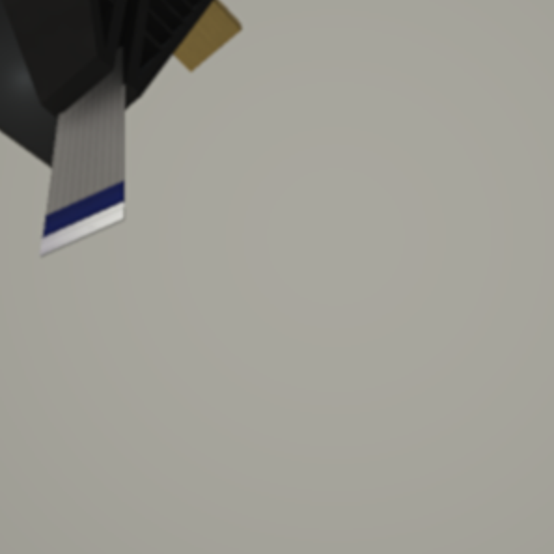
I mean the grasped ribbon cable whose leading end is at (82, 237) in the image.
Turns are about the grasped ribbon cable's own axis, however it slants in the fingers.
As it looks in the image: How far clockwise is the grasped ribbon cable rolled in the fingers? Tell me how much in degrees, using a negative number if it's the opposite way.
16
